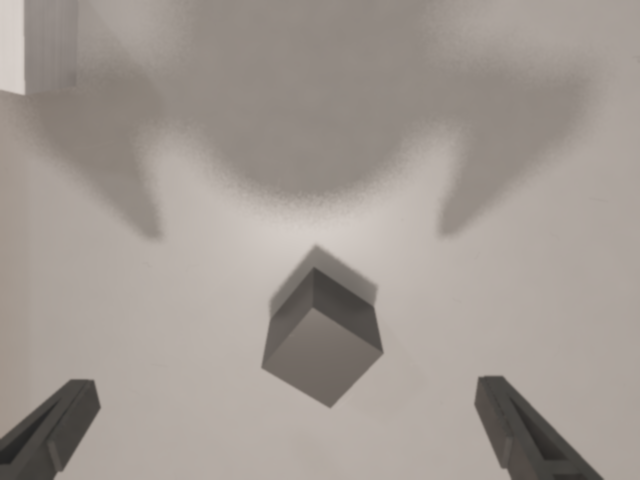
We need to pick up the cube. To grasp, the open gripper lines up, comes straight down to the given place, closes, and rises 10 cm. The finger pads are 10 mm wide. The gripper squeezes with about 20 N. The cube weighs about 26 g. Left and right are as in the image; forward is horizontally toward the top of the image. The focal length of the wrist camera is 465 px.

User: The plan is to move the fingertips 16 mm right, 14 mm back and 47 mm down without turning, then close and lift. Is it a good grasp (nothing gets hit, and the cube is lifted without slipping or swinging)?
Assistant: Yes.
